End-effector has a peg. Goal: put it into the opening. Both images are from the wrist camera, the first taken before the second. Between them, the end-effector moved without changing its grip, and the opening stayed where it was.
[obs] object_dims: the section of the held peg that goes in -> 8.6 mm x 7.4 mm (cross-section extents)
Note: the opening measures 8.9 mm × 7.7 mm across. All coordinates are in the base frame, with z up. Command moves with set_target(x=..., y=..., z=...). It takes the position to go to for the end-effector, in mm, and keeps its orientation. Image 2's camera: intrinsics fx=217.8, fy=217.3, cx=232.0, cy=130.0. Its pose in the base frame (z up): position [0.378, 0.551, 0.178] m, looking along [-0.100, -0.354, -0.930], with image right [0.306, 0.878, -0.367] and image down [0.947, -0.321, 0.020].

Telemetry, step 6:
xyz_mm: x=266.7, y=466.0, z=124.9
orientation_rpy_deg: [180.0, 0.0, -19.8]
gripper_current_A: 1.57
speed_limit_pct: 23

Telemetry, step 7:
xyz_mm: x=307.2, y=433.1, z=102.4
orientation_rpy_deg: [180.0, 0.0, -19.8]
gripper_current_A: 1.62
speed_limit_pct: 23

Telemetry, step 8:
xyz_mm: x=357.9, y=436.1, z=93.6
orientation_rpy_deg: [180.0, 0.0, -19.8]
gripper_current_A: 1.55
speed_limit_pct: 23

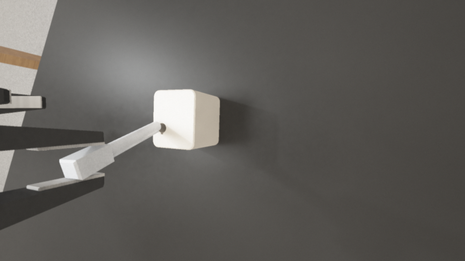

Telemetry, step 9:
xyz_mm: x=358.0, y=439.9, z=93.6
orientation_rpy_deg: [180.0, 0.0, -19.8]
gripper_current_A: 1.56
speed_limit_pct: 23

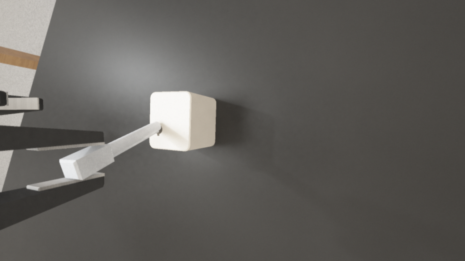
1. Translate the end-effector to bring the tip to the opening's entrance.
set_target(x=360.5, y=439.0, z=91.9)

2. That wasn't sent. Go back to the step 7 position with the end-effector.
set_target(x=307.2, y=433.1, z=102.4)

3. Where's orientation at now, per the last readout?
[180.0, 0.0, -19.8]
